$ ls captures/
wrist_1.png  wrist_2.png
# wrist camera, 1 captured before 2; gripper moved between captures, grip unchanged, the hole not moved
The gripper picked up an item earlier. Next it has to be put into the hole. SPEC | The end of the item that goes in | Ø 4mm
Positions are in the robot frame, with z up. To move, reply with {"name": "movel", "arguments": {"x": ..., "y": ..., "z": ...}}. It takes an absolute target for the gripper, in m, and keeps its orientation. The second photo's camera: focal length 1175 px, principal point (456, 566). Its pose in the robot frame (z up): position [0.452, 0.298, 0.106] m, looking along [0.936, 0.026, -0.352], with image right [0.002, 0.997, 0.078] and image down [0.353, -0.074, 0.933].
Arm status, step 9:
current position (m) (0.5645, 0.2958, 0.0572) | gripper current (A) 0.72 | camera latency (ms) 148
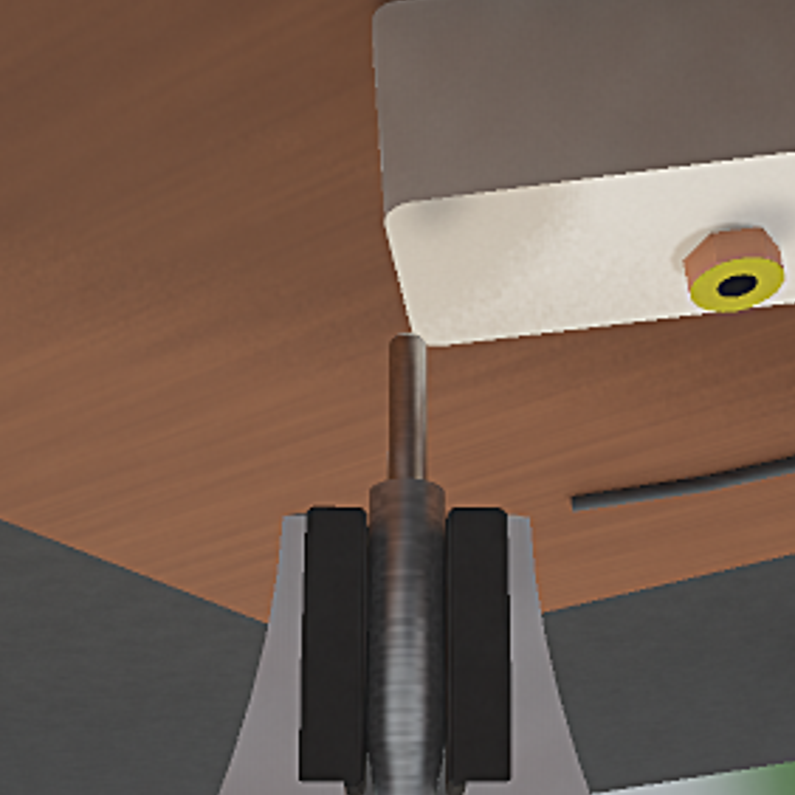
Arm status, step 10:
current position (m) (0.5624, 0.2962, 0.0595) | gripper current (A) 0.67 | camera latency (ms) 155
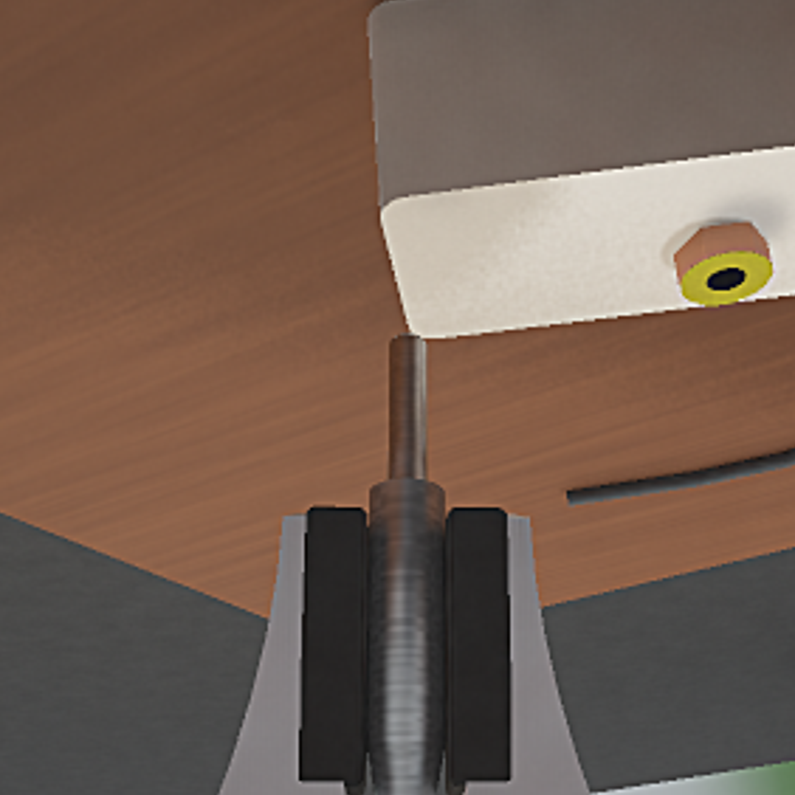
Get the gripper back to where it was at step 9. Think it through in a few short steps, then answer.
Now at (0.5624, 0.2962, 0.0595)
Move by (0.0021, -0.0004, -0.0023)
x: 0.5624 + 0.0021 = 0.5645
y: 0.2962 - 0.0004 = 0.2958
z: 0.0595 - 0.0023 = 0.0572
Answer: {"name": "movel", "arguments": {"x": 0.5645, "y": 0.2958, "z": 0.0572}}

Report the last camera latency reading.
155 ms
